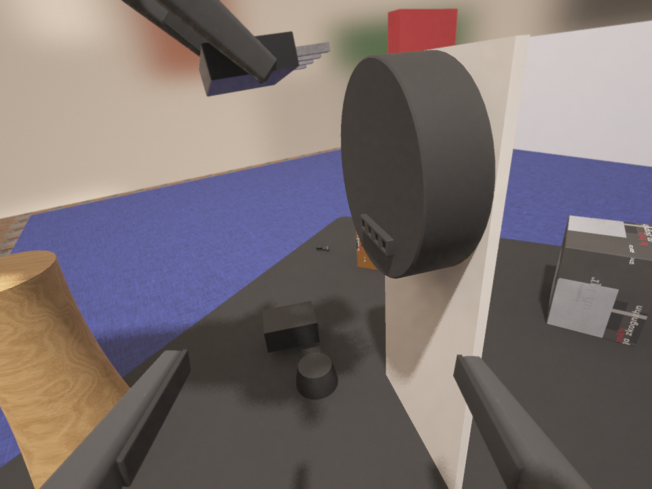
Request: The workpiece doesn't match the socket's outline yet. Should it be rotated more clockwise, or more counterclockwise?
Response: It should be rotated more clockwise.
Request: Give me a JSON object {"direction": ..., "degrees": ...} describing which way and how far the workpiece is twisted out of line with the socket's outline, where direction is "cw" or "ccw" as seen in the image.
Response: {"direction": "ccw", "degrees": 8}
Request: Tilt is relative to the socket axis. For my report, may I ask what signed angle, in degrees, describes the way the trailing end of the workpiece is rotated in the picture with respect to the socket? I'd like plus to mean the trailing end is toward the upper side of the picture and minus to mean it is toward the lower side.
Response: -5°
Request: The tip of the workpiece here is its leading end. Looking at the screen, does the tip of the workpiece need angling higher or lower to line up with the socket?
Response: Lower
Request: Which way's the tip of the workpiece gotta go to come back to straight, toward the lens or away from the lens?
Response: Toward
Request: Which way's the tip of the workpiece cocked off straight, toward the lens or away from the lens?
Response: Away
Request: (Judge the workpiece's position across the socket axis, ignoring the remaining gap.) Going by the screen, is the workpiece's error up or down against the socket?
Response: The error is up on the screen.
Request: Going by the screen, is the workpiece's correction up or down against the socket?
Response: The correction is down on the screen.
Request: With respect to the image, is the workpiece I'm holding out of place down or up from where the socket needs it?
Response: up
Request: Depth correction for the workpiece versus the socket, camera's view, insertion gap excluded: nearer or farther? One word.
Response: farther
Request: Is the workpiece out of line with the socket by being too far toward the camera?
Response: Yes
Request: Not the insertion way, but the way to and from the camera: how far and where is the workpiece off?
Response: 17.0 mm too close to the camera
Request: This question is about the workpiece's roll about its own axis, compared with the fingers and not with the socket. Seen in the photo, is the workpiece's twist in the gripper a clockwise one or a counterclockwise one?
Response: It's a counterclockwise twist.
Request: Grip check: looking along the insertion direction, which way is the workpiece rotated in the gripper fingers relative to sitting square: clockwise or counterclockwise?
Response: Counterclockwise
